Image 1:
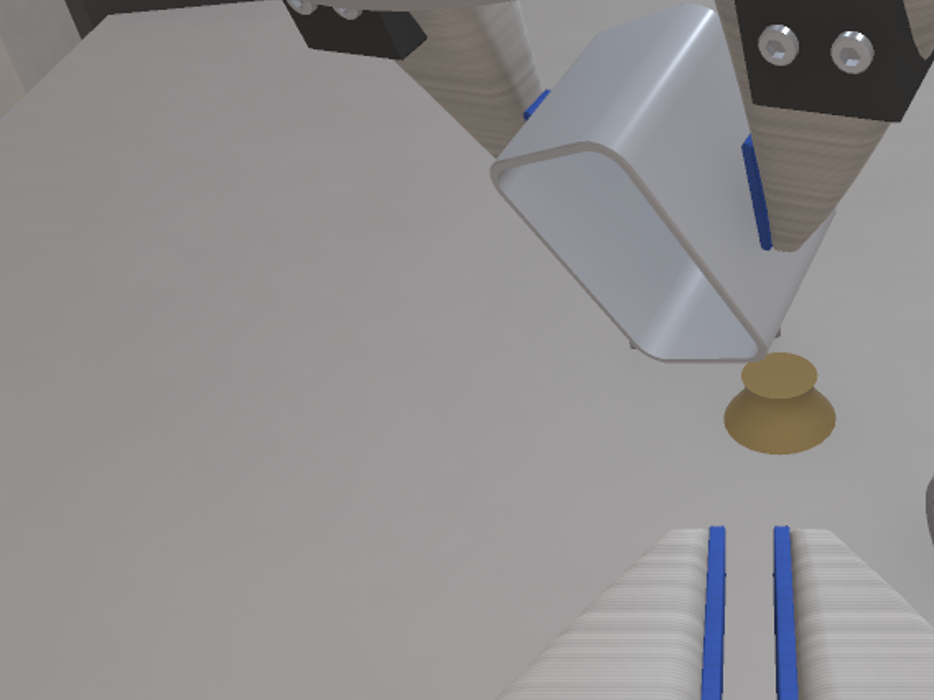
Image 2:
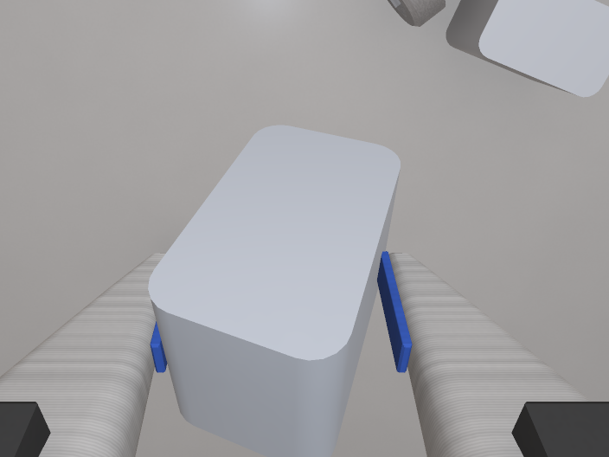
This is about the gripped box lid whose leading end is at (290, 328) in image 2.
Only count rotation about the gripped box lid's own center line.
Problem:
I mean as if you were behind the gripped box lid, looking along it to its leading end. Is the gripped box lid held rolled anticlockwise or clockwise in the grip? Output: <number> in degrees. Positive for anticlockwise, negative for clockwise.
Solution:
-21
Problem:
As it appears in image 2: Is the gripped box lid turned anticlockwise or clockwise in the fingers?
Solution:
Clockwise
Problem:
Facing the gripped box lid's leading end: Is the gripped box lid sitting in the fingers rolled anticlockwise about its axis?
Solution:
Yes
